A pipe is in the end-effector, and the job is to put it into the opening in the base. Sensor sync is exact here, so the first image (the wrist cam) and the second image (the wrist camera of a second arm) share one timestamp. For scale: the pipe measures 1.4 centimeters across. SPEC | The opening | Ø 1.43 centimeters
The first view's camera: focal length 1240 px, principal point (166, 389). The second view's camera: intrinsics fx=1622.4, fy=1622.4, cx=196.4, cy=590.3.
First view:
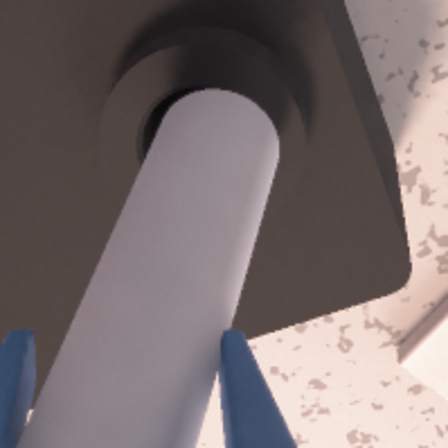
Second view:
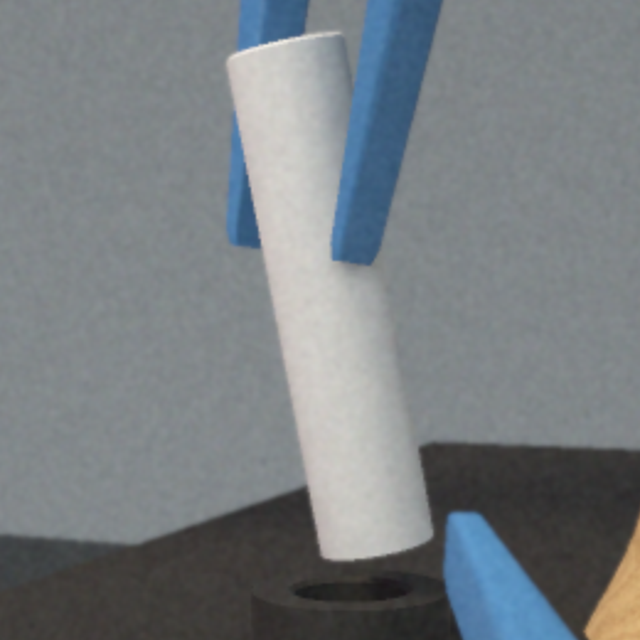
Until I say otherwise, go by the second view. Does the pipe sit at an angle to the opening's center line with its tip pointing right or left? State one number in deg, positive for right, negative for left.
10

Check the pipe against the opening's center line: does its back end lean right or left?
Left
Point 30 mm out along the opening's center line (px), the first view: (177, 257)
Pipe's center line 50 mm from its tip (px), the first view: (112, 436)
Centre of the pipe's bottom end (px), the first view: (218, 146)
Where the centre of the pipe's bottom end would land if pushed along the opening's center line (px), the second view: (377, 589)
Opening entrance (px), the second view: (350, 588)
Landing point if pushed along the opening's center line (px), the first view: (221, 129)
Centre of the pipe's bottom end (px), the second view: (377, 544)
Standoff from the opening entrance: 6 mm
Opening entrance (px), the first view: (200, 147)
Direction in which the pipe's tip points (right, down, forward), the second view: [0.20, 0.96, 0.21]
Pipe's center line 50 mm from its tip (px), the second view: (301, 135)
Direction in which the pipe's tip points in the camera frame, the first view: [0.21, -0.63, 0.75]

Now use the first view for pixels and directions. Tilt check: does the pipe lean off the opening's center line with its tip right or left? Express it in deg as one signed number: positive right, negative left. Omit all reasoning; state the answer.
5

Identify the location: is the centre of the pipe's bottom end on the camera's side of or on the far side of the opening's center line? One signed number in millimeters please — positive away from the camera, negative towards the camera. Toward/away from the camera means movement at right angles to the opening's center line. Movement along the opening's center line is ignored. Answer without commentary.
-3
